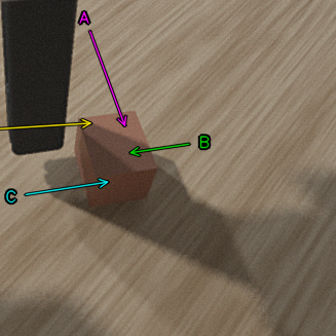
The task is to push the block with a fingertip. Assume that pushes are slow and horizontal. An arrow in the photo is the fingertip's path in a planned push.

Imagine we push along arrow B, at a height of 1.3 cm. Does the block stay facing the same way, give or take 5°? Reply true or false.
true
